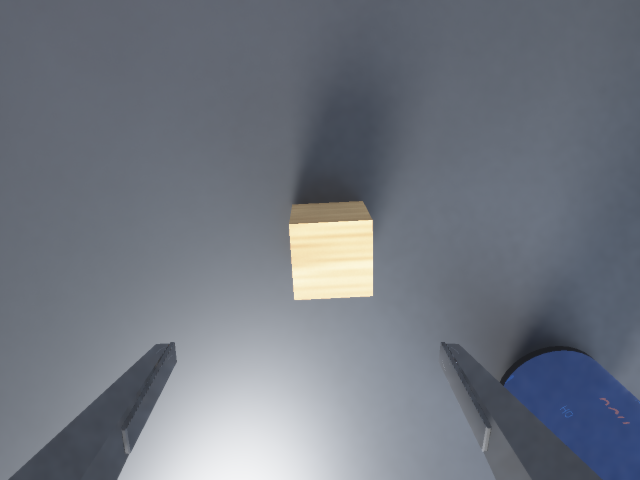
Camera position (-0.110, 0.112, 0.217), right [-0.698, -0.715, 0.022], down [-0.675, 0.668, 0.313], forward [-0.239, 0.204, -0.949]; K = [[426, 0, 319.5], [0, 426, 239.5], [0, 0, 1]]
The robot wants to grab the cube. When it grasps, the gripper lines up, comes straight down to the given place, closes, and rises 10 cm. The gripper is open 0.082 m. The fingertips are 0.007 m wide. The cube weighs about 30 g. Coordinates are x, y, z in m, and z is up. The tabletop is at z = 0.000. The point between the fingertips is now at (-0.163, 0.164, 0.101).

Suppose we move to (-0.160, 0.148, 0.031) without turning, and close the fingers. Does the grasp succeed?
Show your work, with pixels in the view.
Open fingertips: (239, 239) and (418, 240)
Their height above the table: 0.031 m
Way in: clear.
The fingers overlap it by 0.006 m from their tips.
Width at the pads: 0.036 m
Once gripped, the pads press on it head-on.
Weight: about 30 g
Center of mass: (330, 247), 0.008 m horizontally from the middle of where it's gripped
The pads can hold that.
Answer: Yes
